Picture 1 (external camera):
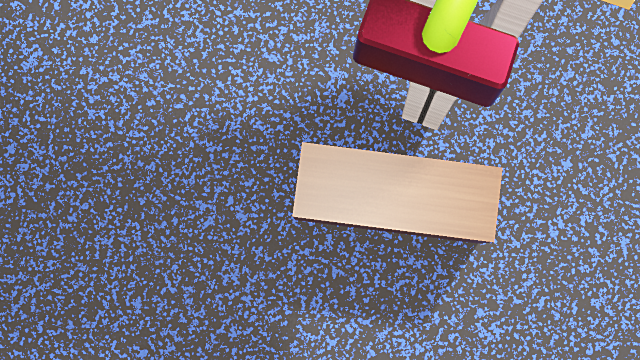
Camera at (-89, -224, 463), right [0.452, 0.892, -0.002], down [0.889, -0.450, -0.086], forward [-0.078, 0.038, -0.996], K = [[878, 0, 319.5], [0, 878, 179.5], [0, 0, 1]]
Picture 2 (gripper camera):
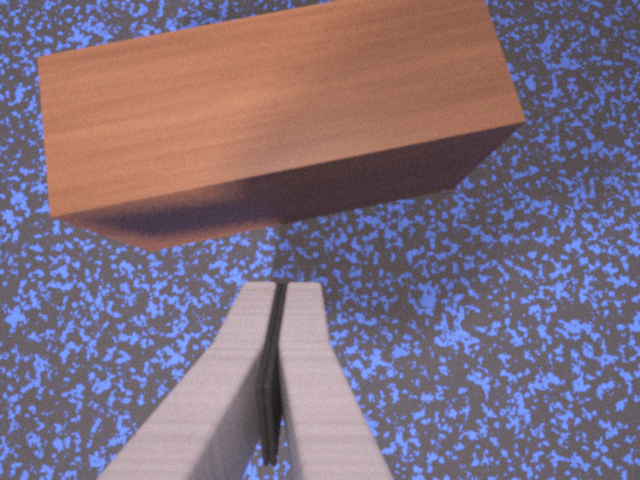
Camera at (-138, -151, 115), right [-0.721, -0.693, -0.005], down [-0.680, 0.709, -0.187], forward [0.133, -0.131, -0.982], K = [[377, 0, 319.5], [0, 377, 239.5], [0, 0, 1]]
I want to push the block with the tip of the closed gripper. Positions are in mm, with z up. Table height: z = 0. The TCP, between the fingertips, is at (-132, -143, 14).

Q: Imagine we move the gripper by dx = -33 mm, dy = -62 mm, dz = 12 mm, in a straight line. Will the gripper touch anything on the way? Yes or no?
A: No
